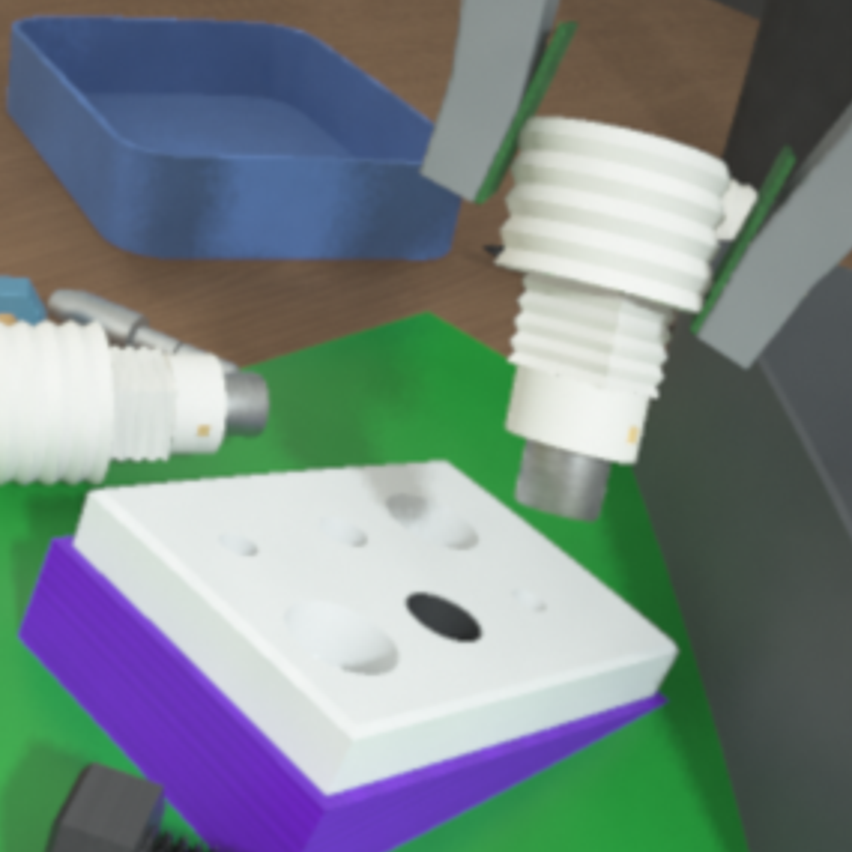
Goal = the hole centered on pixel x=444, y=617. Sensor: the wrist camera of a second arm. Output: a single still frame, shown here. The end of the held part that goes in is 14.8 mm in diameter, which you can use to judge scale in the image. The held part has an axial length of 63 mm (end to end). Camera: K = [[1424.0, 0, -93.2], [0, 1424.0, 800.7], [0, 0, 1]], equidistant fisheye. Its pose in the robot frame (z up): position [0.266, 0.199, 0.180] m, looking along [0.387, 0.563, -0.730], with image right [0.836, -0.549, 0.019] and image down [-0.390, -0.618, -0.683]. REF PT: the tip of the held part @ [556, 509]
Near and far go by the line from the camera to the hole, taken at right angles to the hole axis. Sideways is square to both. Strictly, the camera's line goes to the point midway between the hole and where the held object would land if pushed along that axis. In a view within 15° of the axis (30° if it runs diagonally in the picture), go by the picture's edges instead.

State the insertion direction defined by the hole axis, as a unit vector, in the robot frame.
[-0.20, 0.01, -0.98]
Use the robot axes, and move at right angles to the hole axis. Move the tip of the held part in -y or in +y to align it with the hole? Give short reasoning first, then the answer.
Move right ≈ -9.7 mm, along [0.40, -0.91, -0.09]
Move away from the camera ≈ 8.5 mm, along [0.89, 0.41, -0.17]
y: -9.7 × -0.91 + 8.5 × 0.41 = 12.3 mm
Answer: +y
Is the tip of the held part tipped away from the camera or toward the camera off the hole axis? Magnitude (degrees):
Toward, 13°
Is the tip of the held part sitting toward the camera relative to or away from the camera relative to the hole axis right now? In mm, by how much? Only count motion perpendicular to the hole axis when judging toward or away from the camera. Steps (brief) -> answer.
Tip at [556, 509], hole at [444, 617]
Gap along the axis ≈ 32.0 mm
Pushed straight in, it lands at [482, 660]
Its miss has a component of 20.6 px toward the camera
Scale that way ≈ 2.42 px/mm
Offset = 20.6 / 2.42 = 8.5 mm
Answer: Toward, 8.5 mm
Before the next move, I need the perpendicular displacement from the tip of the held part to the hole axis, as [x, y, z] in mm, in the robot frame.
[3.7, 12.3, -0.6]
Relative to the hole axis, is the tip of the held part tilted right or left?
Right
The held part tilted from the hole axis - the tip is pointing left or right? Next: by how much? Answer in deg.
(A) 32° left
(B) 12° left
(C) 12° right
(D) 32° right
C
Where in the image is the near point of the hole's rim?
[435, 633]
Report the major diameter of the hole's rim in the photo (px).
81 px
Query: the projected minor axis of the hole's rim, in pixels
35 px
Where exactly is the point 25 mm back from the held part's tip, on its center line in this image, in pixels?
[587, 364]
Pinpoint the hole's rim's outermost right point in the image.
[480, 636]
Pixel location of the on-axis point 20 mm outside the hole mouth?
[486, 526]
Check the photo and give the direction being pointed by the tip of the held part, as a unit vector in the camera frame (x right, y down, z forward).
[-0.12, 0.91, 0.41]
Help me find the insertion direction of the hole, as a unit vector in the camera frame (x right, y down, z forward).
[-0.19, 0.74, 0.65]
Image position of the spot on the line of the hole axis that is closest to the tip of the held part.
[512, 468]
